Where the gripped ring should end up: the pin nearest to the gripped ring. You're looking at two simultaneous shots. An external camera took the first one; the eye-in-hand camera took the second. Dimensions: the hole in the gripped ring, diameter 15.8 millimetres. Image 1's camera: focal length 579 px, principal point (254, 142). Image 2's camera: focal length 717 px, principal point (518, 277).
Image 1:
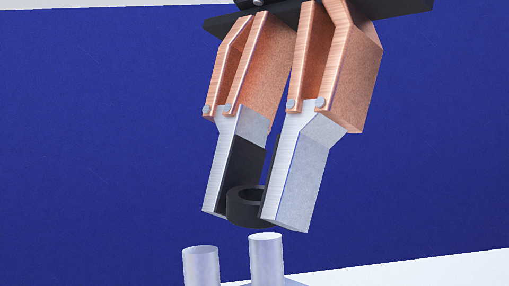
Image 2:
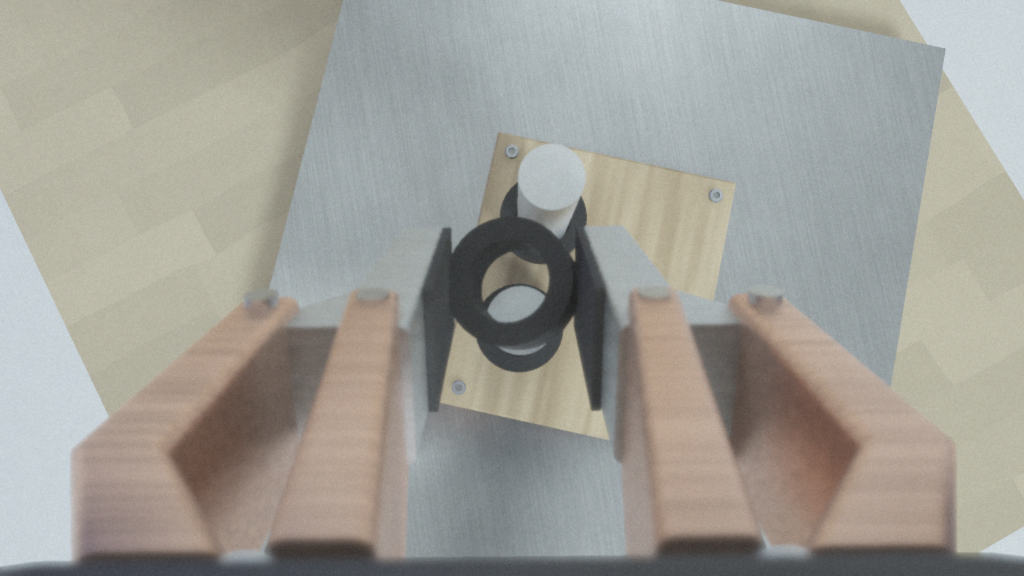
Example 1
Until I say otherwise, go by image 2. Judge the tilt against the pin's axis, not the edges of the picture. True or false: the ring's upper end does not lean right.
true
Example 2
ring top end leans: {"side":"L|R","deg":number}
{"side":"L","deg":13}
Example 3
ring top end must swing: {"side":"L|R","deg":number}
{"side":"R","deg":13}
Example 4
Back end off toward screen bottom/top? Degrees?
Toward screen top, 4°
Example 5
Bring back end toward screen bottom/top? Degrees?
Toward screen bottom, 4°
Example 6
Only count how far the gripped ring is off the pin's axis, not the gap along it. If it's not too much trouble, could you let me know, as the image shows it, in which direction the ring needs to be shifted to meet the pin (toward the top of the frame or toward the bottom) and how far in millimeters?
Toward the bottom of the frame, 5.9 mm
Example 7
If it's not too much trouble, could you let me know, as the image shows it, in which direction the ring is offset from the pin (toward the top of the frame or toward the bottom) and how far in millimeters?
Toward the top of the frame, 5.9 mm
